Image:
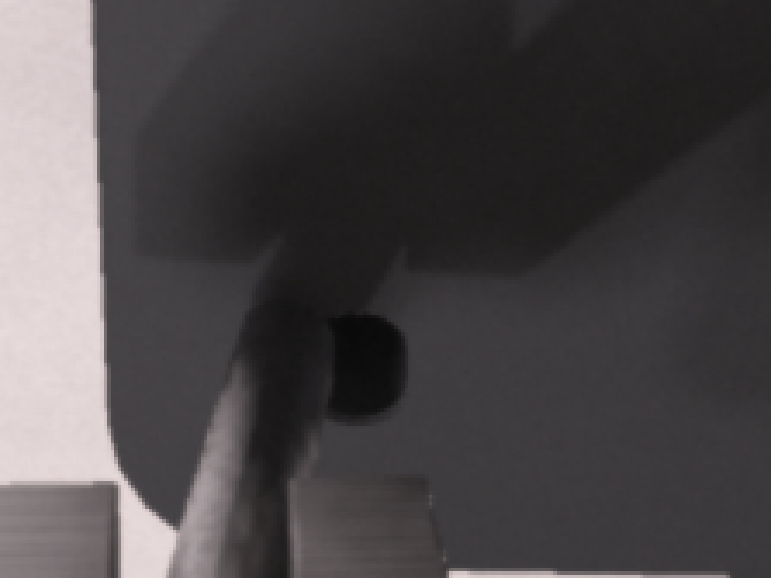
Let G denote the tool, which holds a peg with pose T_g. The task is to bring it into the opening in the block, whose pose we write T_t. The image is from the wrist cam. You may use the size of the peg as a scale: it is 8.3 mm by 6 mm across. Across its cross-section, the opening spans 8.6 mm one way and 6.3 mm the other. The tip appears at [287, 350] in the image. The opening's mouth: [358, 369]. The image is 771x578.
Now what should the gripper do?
Tilt the peg's tail end 10° right, pivoting on its tip. Move the peg 4 mm right and 3 mm to the far side. Then push it straight in.
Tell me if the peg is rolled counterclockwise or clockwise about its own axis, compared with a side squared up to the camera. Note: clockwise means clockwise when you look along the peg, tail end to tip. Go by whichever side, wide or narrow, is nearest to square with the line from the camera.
Counterclockwise
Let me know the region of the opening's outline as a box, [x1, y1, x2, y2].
[308, 317, 408, 420]
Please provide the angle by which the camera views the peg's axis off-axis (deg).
45
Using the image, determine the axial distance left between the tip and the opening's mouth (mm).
2
